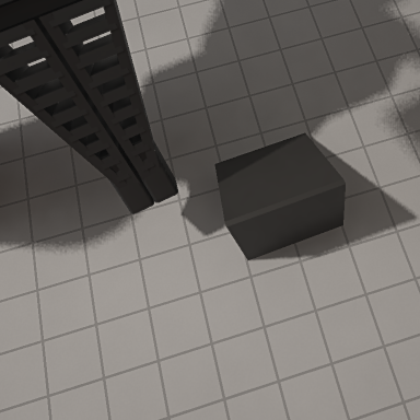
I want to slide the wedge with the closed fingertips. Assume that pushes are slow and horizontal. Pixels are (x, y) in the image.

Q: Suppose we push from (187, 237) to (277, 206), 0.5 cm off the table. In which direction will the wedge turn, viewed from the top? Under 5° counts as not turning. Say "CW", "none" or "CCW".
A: none
